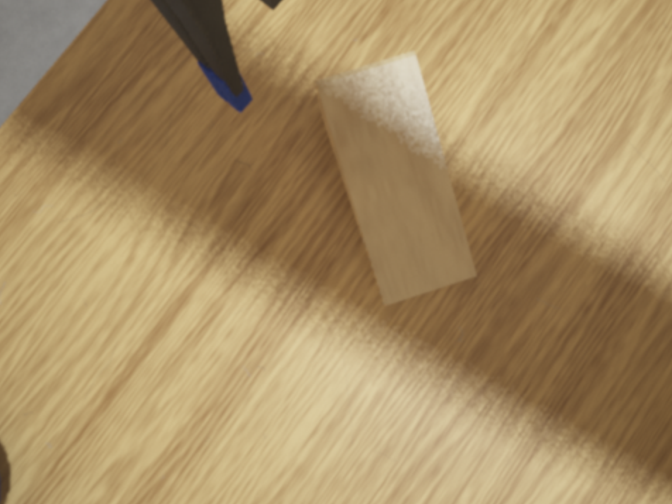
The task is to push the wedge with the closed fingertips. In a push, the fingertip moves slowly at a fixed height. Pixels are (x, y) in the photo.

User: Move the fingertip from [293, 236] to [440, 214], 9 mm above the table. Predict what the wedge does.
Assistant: It slides, and turns counterclockwise by about 40° (seen from above).
